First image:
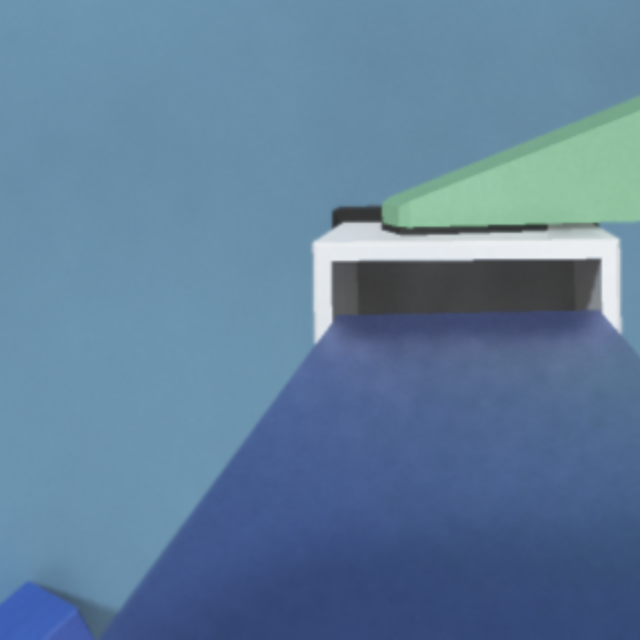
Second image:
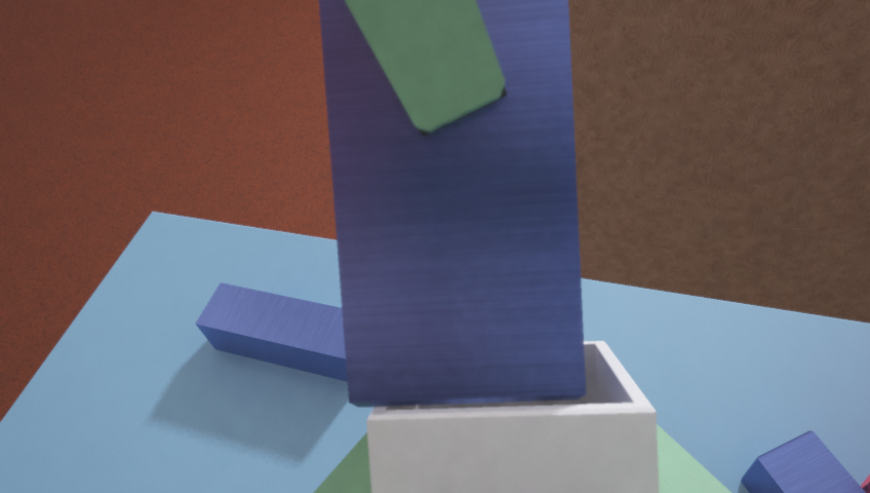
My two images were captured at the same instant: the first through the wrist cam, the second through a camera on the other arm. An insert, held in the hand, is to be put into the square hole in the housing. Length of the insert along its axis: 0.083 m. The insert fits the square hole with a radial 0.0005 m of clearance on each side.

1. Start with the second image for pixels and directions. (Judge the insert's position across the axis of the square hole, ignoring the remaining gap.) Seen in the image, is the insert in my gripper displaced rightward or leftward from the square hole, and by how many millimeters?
Leftward, 5 mm

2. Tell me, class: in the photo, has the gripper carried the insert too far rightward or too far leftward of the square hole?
It has carried it too far leftward.

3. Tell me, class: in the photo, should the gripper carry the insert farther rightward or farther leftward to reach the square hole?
It should carry it farther rightward.
